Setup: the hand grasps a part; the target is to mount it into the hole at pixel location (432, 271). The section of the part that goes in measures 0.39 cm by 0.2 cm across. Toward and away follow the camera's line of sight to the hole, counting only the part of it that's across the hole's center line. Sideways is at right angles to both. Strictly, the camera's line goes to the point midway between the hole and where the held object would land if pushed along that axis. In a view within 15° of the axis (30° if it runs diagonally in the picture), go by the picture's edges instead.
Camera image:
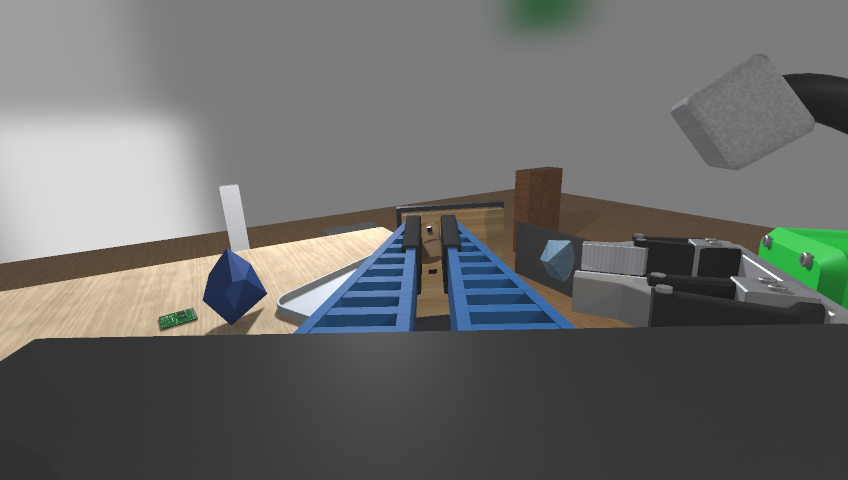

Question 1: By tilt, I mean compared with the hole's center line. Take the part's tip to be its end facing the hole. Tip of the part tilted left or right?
Right

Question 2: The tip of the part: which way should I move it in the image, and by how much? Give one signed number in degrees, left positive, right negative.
10°

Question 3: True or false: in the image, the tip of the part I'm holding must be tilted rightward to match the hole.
False

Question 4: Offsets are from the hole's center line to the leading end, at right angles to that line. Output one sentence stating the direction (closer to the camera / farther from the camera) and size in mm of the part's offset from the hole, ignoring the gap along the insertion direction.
The part is 26.7 mm closer to the camera.

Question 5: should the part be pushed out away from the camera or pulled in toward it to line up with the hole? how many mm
pushed out away from the camera, 26.7 mm

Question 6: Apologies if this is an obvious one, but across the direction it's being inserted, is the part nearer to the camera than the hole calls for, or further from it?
nearer
